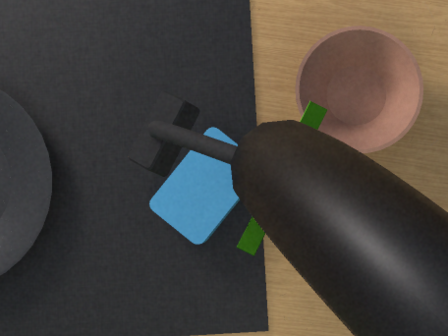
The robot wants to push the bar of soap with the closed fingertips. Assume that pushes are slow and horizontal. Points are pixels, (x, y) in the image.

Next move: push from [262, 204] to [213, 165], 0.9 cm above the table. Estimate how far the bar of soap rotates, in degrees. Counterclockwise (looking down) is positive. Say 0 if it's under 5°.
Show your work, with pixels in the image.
In the image, it goes mostly left.
The center of mass is at [206, 186].
The push's line passes above the center of mass.
Pushing left, above the center of mass, turns it counterclockwise.
Answer: 34
